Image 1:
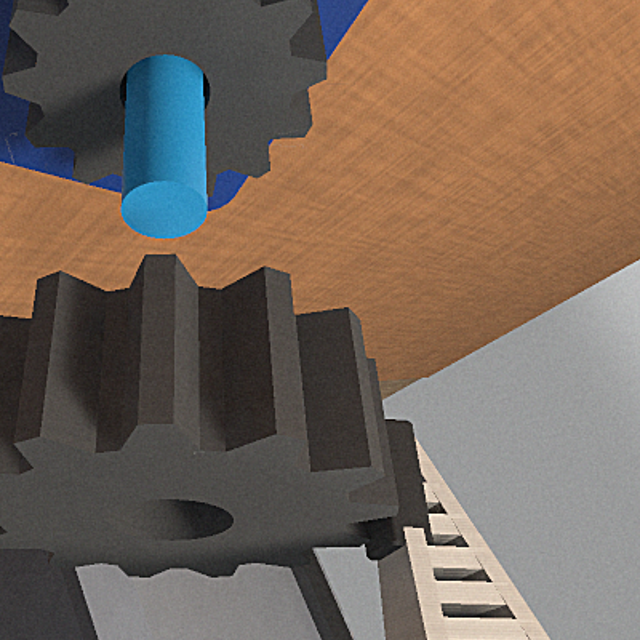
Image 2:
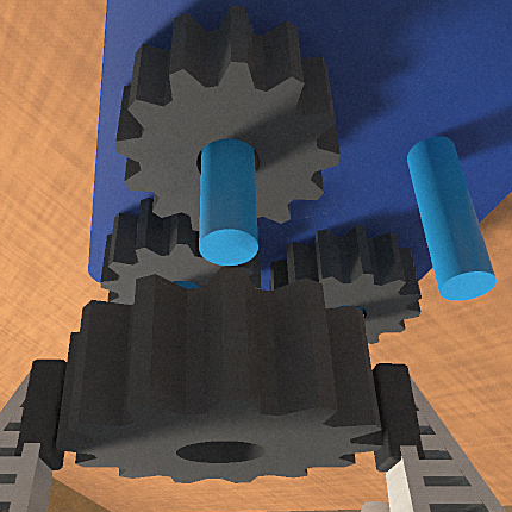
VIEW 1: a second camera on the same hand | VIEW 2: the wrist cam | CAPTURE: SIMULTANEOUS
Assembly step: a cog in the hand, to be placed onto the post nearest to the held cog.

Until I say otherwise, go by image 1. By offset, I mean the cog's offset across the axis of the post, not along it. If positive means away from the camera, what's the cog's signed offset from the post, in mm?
+4.7 mm

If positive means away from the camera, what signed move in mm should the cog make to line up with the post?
-4.7 mm

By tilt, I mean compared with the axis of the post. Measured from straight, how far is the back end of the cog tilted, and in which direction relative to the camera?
2°, toward the camera

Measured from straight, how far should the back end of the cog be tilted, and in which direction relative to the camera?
2°, away from the camera

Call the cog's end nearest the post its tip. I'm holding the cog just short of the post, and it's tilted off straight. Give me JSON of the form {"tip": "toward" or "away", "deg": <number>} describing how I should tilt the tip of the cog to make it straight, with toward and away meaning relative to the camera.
{"tip": "toward", "deg": 2}

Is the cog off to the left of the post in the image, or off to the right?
It's off to the right.
